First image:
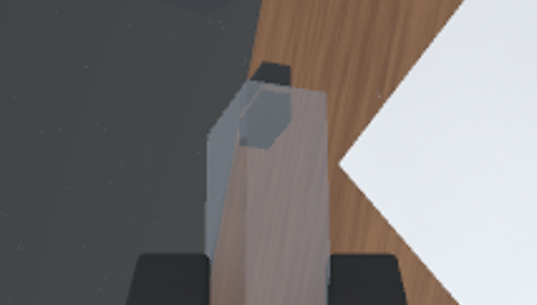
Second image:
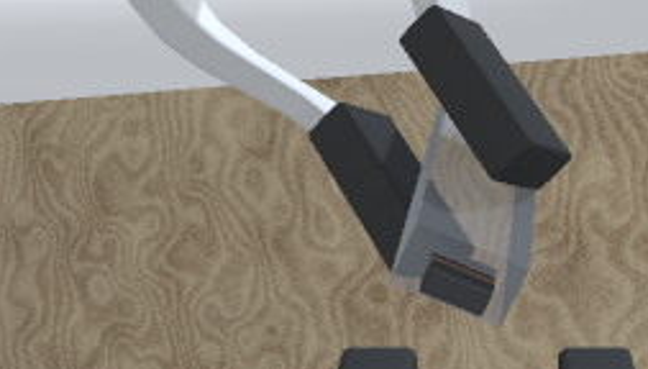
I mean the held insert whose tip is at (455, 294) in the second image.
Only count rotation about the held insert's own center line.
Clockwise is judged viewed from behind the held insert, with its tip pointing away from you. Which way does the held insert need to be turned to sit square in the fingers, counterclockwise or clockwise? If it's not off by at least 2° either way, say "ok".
counterclockwise

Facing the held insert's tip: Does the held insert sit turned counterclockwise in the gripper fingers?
yes
